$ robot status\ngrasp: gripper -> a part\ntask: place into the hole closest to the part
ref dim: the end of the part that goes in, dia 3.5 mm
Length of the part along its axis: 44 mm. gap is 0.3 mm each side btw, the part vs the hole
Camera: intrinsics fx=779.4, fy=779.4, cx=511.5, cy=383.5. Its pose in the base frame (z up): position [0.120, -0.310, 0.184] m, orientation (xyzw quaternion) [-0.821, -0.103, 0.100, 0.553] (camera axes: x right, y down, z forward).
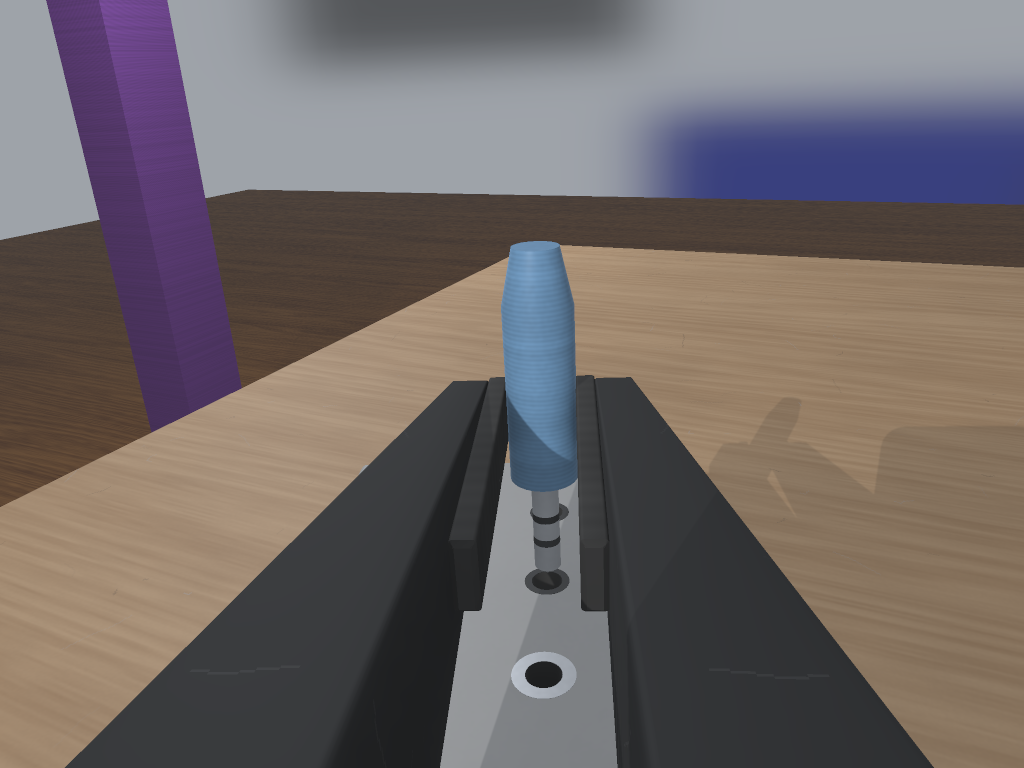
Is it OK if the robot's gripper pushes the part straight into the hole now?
Yes. It's lined up and straight, so guide it straight in.
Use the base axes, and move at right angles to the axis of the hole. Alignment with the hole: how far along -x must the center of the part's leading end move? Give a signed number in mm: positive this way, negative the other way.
0
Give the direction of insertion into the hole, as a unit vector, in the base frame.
[0.00, 0.00, -1.00]
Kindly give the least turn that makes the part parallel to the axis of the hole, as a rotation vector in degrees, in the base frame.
[0, 0, 0]
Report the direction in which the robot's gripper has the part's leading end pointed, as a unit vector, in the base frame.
[0.00, 0.00, -1.00]
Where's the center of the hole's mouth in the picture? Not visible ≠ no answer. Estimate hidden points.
(547, 580)
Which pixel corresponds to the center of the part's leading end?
(548, 566)
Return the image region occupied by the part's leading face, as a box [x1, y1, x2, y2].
[539, 561, 557, 572]
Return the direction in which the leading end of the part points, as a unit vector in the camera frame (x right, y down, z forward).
[0.05, 0.93, 0.37]
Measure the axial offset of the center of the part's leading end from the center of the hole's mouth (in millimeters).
2 mm
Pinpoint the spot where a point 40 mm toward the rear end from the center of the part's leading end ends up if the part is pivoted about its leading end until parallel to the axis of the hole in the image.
(536, 276)
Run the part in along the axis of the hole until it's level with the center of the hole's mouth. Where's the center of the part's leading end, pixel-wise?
(548, 580)
